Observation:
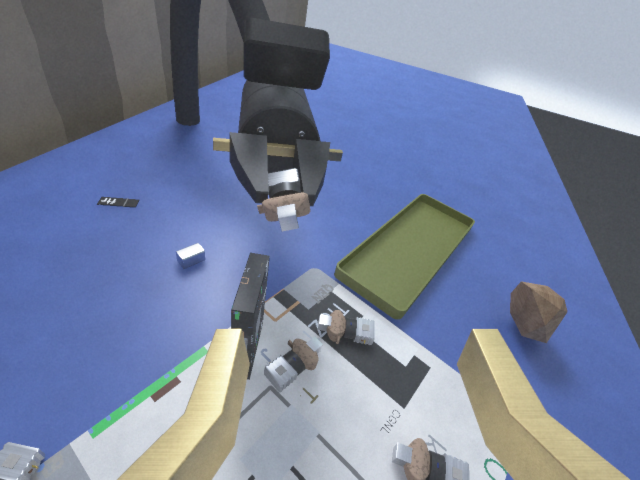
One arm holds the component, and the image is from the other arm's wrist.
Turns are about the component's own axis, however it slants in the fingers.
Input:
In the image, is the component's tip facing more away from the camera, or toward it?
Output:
toward
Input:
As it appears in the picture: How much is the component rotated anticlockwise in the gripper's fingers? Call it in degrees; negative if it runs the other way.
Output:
17
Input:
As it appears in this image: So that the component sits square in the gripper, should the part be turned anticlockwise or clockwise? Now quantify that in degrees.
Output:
clockwise, 17 degrees
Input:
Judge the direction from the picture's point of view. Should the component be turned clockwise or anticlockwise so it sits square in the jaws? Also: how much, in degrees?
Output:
clockwise, 17 degrees
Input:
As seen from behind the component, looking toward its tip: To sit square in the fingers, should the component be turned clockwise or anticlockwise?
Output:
anticlockwise
